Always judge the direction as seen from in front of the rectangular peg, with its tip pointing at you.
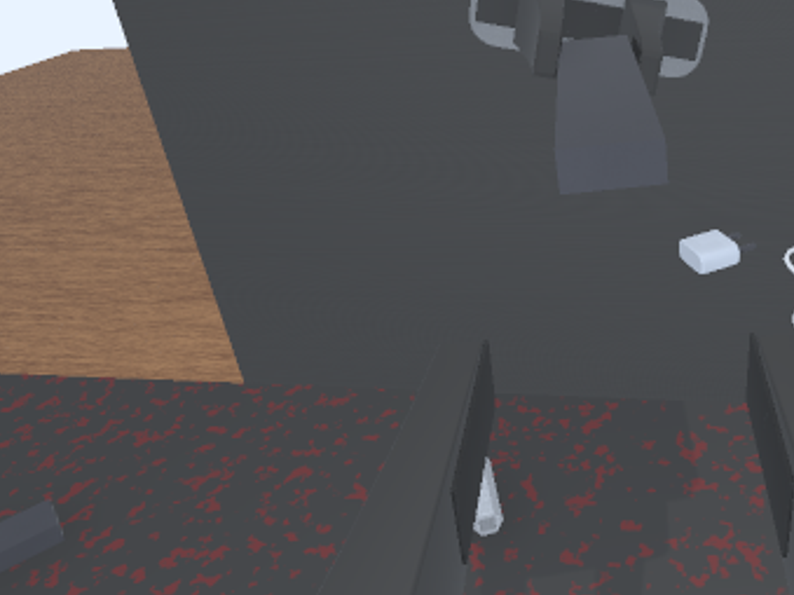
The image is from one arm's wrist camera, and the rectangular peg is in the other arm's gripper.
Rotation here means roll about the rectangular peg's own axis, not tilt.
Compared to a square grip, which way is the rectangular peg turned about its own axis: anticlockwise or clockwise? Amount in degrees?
anticlockwise, 16°

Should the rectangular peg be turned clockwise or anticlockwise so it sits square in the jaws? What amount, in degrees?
clockwise, 16°
